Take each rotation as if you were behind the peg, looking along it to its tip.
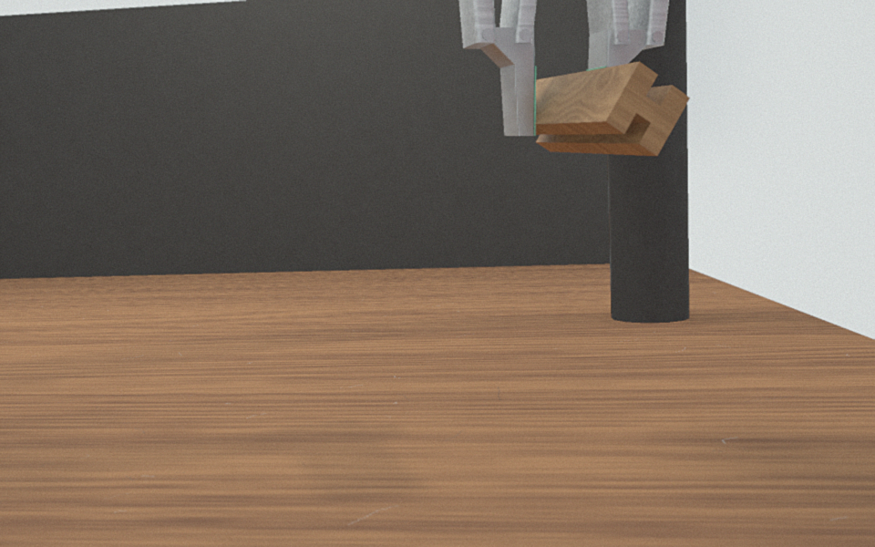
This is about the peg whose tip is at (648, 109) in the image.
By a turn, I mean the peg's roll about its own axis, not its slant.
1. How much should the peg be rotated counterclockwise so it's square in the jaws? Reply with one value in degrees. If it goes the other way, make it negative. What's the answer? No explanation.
-31

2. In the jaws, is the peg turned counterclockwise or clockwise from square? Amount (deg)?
counterclockwise, 31°
